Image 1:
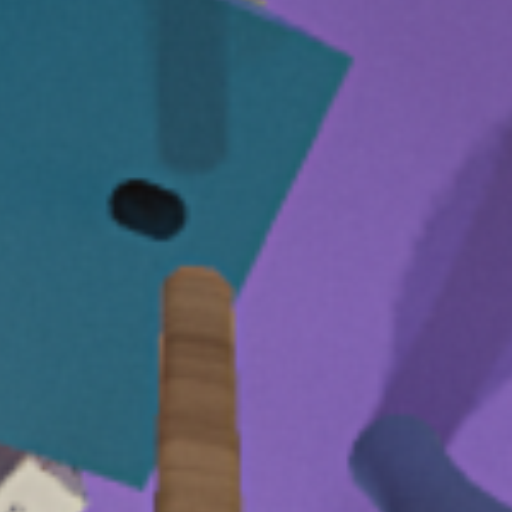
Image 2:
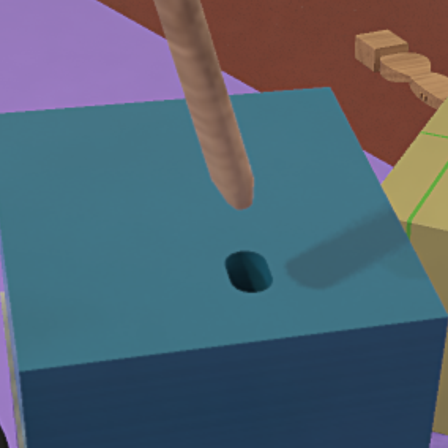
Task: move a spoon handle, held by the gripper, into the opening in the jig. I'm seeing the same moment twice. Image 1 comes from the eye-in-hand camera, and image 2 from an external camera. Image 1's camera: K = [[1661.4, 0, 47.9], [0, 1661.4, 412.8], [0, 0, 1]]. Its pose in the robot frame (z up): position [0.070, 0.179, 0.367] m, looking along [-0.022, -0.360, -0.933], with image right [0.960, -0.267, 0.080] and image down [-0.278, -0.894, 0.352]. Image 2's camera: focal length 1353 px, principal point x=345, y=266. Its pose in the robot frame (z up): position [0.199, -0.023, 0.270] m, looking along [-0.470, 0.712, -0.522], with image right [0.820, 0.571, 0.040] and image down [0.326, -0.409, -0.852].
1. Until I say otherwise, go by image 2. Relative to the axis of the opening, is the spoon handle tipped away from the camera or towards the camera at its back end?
Away
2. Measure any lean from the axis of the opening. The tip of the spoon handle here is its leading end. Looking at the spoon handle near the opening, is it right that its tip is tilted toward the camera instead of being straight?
Yes
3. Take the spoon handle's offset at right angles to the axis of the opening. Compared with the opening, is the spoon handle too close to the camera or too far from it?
Too close
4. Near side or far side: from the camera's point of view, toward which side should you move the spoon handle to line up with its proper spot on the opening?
Far side
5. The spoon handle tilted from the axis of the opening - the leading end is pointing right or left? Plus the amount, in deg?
Right, 17°
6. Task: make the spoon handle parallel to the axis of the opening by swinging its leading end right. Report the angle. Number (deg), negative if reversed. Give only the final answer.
-17
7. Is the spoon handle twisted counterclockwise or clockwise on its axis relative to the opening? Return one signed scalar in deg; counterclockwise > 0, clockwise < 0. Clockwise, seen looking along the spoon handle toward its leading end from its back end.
+16
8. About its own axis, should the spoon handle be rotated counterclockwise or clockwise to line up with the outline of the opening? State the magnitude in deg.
Clockwise, 16°
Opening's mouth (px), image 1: x=148, y=209
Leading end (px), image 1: x=197, y=276
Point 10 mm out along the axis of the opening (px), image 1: x=166, y=231
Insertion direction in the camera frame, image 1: [-0.18, -0.39, 0.91]
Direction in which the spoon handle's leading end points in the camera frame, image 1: [0.07, -0.55, 0.83]
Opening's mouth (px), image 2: x=248, y=271
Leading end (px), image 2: x=239, y=201
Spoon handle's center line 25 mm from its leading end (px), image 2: x=192, y=50
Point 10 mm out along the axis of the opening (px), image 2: x=250, y=220
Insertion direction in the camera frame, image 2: [-0.07, 0.79, 0.61]
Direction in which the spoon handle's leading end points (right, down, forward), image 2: [0.22, 0.82, 0.53]
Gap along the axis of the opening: 16.3 mm
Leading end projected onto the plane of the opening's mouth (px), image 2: x=237, y=287
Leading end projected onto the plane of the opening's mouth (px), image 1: x=165, y=237
